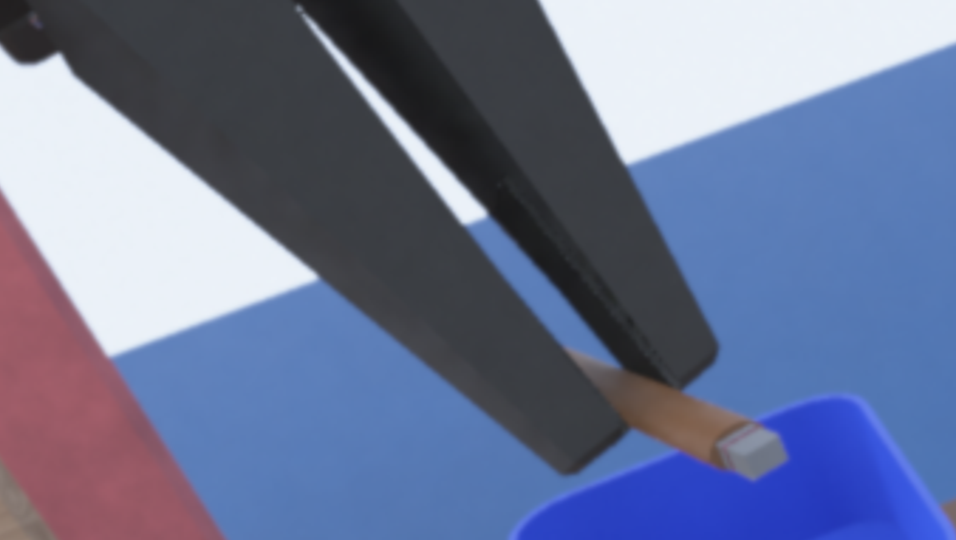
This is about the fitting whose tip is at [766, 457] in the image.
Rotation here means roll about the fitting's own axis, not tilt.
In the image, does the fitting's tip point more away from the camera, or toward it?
toward
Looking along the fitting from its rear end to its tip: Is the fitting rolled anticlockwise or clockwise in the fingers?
anticlockwise
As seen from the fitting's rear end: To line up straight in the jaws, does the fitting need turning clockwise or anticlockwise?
clockwise
